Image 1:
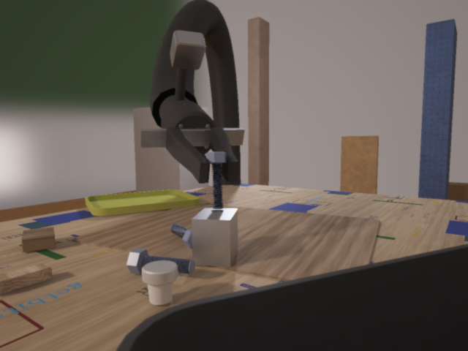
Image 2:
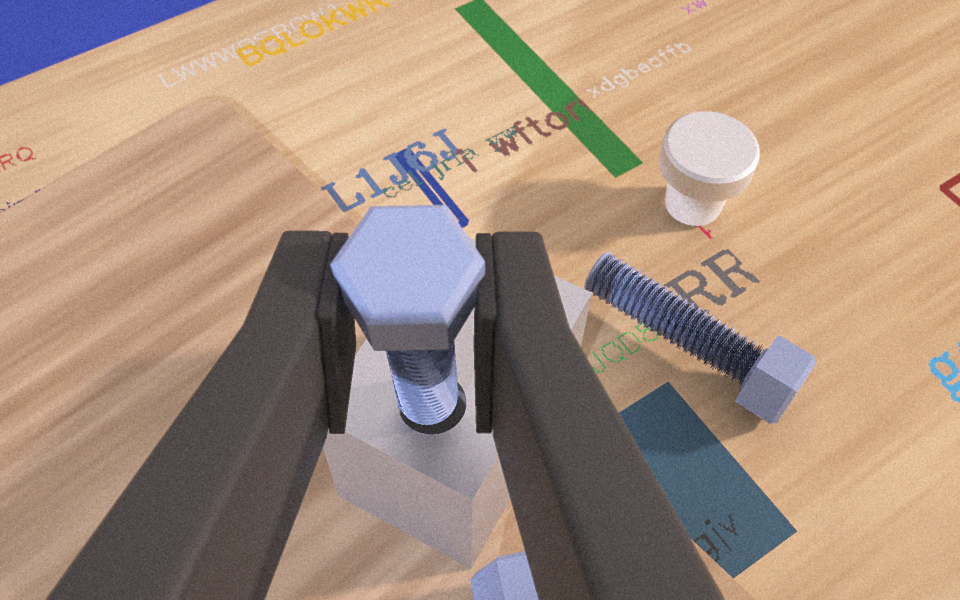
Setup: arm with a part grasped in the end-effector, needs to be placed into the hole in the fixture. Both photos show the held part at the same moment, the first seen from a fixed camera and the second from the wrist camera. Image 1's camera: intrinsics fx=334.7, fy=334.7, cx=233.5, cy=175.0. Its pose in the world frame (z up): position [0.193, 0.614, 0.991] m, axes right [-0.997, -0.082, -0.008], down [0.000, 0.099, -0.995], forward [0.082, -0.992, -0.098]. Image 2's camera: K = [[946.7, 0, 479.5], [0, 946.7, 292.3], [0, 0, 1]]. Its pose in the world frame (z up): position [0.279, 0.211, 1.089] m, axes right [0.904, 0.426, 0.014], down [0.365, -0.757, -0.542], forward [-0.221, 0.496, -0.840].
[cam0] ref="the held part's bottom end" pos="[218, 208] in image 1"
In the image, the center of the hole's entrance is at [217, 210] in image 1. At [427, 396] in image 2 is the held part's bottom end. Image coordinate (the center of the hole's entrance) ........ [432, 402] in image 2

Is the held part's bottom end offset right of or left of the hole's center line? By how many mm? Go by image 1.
0.8 mm right
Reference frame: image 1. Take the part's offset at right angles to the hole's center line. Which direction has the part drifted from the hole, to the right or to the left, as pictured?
It has drifted to the right.
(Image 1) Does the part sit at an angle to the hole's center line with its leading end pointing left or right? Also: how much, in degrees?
1 deg right
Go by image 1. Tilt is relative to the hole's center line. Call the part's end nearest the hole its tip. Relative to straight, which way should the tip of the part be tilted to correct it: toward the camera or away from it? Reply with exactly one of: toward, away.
away
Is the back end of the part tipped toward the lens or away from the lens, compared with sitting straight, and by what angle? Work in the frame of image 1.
Away from the lens, 7°
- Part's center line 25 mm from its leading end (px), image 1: [217, 184]
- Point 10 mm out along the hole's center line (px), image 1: [217, 201]
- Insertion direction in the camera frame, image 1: [0.01, 1.00, 0.10]
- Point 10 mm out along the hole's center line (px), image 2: [430, 378]
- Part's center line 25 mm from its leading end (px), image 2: [420, 347]
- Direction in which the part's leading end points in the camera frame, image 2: [0.00, 0.43, 0.90]
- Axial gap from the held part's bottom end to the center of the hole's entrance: 2.1 mm
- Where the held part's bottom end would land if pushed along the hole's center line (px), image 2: [428, 401]
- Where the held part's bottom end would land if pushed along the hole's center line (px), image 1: [218, 210]
